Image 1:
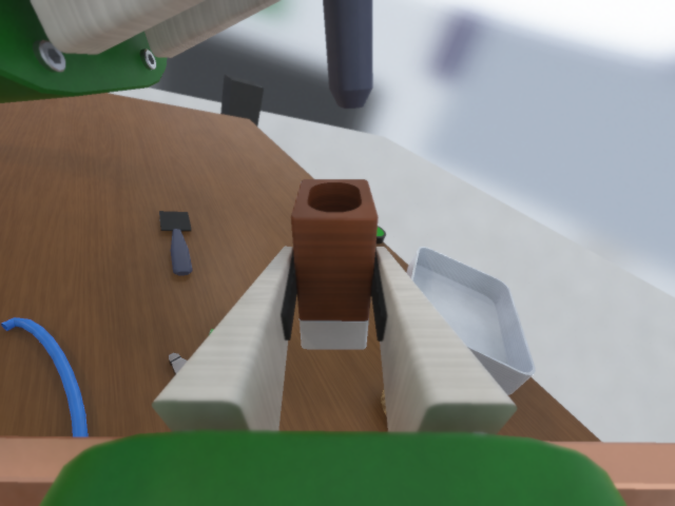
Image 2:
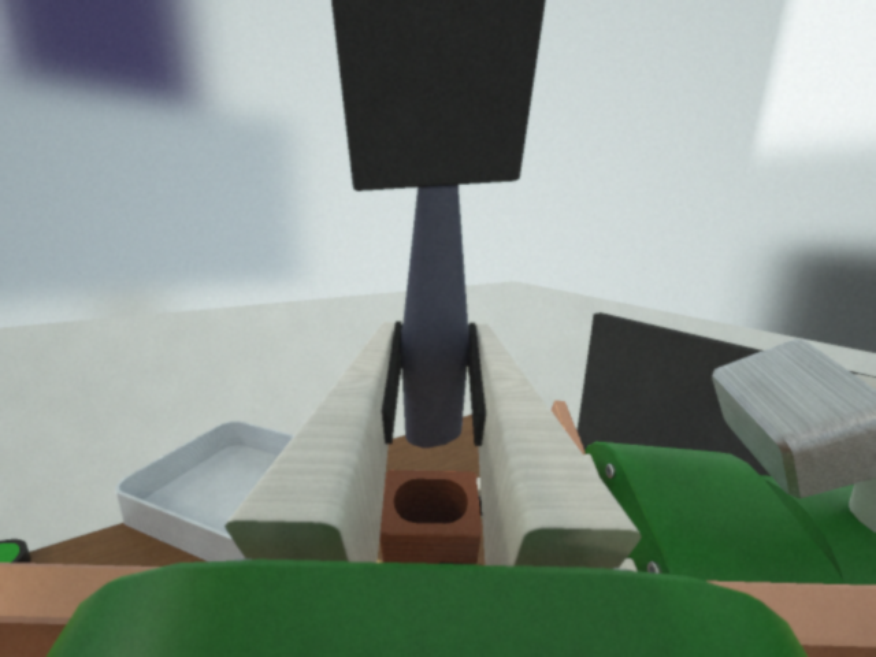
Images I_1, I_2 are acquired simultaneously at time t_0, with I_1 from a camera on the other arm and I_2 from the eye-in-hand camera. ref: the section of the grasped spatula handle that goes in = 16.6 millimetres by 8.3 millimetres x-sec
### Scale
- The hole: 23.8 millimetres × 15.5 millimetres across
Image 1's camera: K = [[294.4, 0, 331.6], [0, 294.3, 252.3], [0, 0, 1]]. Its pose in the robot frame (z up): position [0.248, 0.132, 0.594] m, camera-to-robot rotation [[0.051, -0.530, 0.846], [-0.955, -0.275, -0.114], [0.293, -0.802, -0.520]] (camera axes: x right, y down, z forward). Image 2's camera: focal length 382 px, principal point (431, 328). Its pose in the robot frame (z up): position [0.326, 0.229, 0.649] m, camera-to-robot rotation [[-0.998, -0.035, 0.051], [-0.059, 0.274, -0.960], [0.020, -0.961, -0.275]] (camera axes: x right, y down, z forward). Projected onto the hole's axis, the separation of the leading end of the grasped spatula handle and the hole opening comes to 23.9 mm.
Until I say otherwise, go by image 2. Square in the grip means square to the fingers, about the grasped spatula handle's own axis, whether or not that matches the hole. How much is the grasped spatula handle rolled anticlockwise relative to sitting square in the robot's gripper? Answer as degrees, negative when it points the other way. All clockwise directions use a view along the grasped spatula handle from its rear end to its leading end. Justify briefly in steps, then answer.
Across its leading end, its midline runs from (416, 442) to (449, 436)
Square in the fingers, that would run from (416, 439) to (450, 440)
So it's rolled about 14° anticlockwise
Answer: 14

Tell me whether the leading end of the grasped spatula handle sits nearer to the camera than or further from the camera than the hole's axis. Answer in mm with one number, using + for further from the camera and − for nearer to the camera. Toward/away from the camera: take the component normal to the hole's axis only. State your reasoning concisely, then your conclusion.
Image 2: leading end at (433, 439), hole at (430, 500)
Image 1: leading end at (350, 106), hole at (334, 195)
Let g be the gap along the axis, d the offset away from image 2's camera, and s the offset to the right in image 2
s ≈ 0.5 mm
In image 2 it looks 16.2 mm out along the axis: 0.54 g + 0.84 d = 16.2
In image 1 it looks 22.1 mm out along the axis: 0.93 g - 0.37 s = 22.1
Solving: g = 24.0 mm, d = 3.9 mm
Answer: 3.9

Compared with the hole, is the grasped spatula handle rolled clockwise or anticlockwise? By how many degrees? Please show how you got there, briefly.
Across its leading end, its midline runs from (416, 442) to (449, 436)
Matched to the hole, that would run from (416, 439) to (450, 440)
So it's rolled about 14° anticlockwise
Answer: 14 deg anticlockwise

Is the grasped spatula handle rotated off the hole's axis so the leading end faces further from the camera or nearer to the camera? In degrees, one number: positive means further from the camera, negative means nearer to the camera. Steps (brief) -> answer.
If it were straight, the grasped spatula handle would be seen about 41° from end-on
It's seen about 36° from end-on
Its rear end leans 41 - 36 = 5° nearer to the camera, so its leading end points further from the camera
Answer: 5

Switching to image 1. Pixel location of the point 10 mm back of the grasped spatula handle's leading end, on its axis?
(348, 58)

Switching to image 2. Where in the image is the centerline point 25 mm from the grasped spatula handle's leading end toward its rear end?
(434, 379)

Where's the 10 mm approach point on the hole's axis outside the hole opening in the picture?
(431, 480)

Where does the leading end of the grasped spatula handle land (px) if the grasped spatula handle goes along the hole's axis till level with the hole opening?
(432, 489)

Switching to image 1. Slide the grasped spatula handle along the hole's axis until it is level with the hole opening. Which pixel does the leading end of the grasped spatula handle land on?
(347, 196)
